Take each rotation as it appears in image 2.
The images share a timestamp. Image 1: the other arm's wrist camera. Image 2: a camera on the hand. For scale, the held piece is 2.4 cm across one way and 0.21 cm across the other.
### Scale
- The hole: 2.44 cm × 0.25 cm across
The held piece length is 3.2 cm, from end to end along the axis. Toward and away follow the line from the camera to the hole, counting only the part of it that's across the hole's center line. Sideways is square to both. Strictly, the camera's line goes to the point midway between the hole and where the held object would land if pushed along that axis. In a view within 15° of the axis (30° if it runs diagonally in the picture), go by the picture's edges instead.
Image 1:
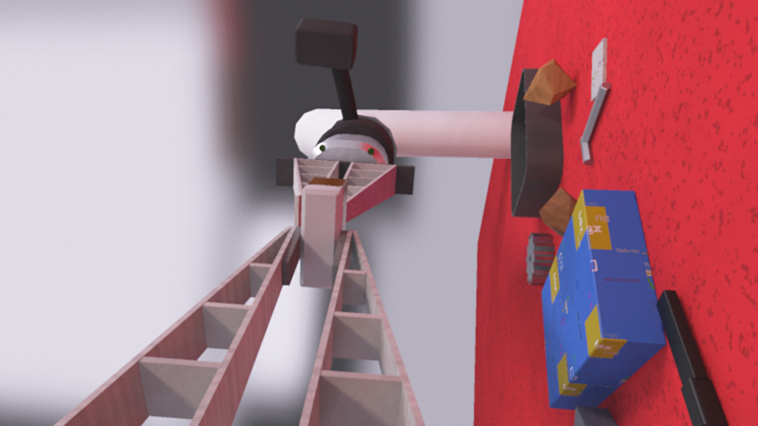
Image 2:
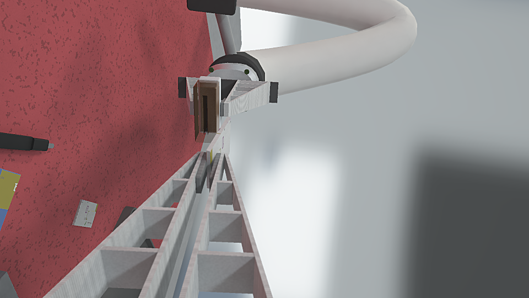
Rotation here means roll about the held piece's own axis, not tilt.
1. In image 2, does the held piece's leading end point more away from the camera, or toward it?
away

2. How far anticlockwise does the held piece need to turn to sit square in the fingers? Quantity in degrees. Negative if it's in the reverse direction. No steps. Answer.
2
